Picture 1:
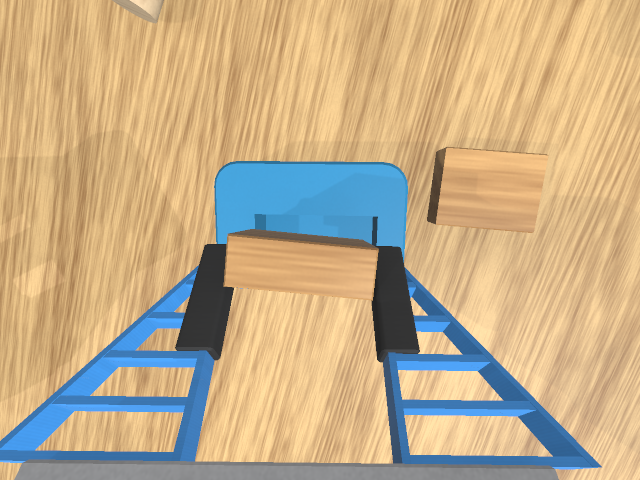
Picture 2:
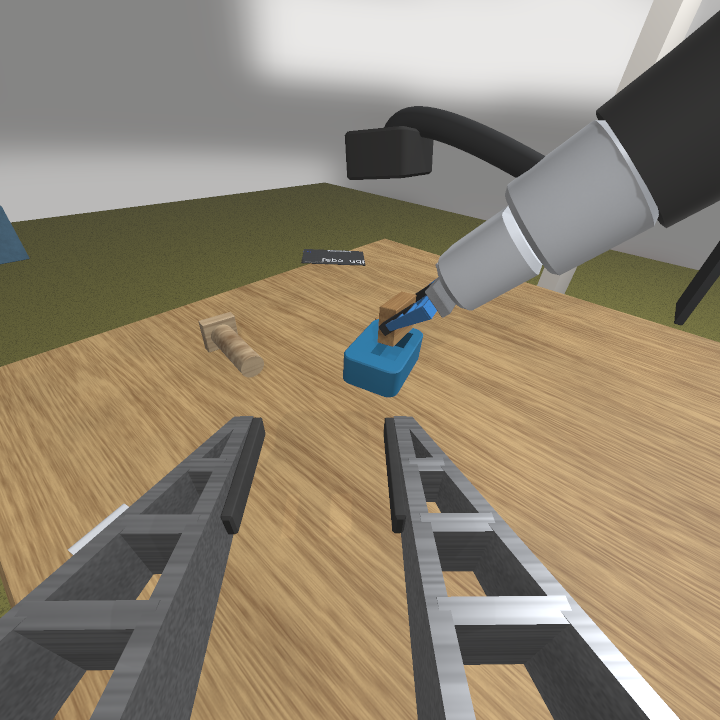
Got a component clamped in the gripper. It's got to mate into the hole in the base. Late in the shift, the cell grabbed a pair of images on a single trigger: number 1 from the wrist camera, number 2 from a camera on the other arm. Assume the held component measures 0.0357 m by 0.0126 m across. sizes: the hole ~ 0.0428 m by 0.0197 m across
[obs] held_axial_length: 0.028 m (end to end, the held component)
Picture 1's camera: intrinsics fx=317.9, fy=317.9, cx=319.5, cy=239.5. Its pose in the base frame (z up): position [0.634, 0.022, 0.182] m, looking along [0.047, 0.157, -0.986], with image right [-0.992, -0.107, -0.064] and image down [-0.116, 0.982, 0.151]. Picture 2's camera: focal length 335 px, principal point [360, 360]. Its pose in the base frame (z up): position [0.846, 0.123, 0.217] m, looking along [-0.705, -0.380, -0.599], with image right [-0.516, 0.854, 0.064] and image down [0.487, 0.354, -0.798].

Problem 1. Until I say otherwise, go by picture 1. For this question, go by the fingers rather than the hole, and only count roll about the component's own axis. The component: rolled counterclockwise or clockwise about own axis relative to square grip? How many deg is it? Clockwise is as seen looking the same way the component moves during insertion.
Clockwise, 4.8°
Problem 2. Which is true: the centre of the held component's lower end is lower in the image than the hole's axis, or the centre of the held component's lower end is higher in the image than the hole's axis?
Lower
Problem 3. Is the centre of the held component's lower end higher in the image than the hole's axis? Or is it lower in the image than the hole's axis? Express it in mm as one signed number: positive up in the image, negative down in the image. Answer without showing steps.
-1.9
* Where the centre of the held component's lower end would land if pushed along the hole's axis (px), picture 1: [308, 248]
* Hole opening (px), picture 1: [315, 243]
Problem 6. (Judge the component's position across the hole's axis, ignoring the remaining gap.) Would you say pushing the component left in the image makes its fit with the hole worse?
Yes
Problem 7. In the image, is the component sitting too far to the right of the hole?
No
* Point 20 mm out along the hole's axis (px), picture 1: [309, 254]
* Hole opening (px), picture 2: [392, 342]
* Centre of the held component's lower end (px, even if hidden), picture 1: [305, 253]
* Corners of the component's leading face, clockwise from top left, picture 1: [253, 230], [360, 240], [357, 276], [250, 266]
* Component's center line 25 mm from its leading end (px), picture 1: [301, 265]
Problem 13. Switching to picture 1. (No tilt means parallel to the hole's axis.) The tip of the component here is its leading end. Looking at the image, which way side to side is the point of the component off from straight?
Left
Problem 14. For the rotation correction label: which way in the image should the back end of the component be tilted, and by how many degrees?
Left, 3.9°
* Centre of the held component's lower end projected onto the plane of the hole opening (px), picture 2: [394, 345]
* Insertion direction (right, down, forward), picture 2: [-0.06, 0.80, 0.60]
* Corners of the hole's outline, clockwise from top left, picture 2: [391, 327], [413, 333], [394, 360], [370, 352]
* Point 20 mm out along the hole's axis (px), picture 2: [396, 320]
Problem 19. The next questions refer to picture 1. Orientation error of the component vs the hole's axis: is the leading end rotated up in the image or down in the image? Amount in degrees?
Down, 4.3°
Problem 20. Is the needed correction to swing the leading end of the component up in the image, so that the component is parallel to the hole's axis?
Yes
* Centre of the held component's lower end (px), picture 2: [395, 335]
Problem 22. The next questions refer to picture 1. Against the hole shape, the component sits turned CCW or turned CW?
CW
